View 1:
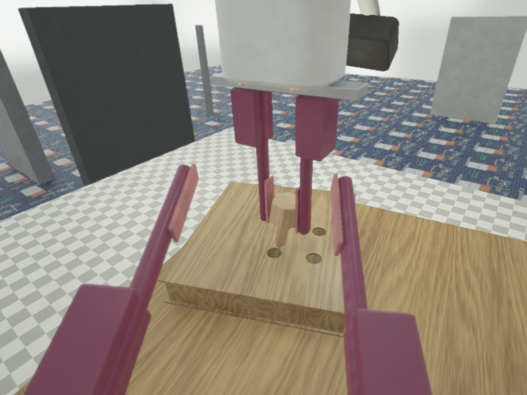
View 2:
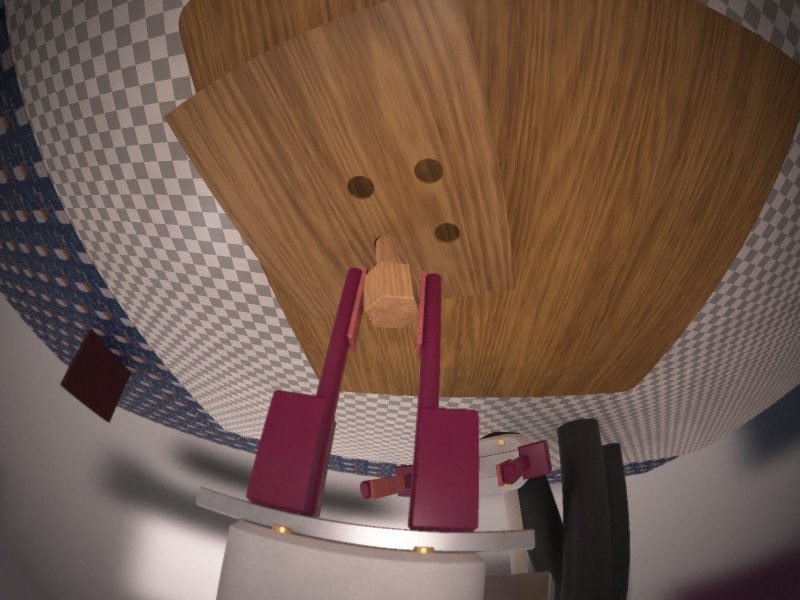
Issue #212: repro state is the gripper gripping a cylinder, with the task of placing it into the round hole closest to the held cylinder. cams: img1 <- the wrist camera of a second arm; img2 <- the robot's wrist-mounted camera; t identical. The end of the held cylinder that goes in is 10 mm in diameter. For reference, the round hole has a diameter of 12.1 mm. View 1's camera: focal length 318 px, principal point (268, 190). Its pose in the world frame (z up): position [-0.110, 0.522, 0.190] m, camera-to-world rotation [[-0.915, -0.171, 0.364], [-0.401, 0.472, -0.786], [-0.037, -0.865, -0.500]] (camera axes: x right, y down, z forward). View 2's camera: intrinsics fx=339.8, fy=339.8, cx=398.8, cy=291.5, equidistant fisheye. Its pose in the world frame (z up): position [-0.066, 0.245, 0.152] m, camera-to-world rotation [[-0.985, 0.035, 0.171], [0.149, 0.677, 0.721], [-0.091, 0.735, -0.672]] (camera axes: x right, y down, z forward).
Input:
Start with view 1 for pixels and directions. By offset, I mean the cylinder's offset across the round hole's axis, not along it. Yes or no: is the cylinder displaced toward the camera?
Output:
No
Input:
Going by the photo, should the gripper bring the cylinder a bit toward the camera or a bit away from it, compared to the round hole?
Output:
A bit toward the camera, 5.8 mm.
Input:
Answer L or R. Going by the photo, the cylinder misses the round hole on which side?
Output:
R
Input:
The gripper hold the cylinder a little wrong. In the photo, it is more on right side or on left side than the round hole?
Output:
Right side
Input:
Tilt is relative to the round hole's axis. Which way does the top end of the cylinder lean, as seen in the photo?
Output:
Right
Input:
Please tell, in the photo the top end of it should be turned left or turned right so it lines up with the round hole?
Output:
left
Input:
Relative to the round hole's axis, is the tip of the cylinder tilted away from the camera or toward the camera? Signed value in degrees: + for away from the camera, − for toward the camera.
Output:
7
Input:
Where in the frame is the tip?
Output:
(279, 246)
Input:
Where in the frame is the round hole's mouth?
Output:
(274, 252)
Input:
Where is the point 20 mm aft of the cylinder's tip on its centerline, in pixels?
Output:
(282, 227)
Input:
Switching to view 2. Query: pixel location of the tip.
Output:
(385, 235)
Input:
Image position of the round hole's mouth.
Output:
(386, 245)
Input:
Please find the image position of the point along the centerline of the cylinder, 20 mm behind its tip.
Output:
(388, 265)
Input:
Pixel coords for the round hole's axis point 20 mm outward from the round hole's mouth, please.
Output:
(380, 273)
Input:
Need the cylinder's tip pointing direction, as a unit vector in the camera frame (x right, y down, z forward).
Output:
[-0.09, -0.75, 0.65]
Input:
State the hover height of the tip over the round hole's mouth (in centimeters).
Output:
0.15
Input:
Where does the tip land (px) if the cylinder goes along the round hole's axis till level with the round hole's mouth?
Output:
(386, 233)
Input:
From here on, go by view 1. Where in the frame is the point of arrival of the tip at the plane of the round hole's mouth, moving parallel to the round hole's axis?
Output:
(279, 247)
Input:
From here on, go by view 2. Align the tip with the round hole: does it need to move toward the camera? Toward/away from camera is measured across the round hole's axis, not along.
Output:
no
